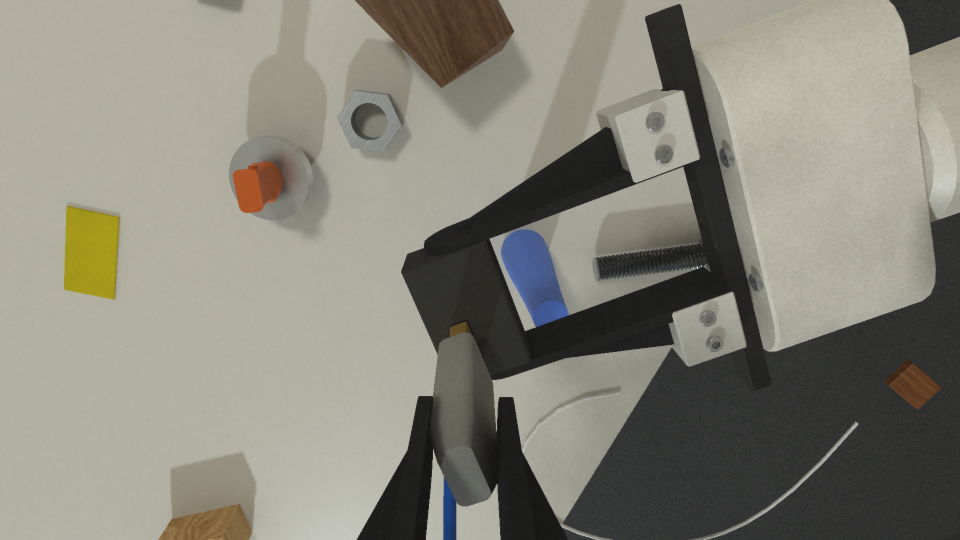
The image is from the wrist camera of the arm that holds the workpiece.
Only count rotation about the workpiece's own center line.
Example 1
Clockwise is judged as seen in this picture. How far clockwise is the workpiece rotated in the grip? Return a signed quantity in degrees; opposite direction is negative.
-22
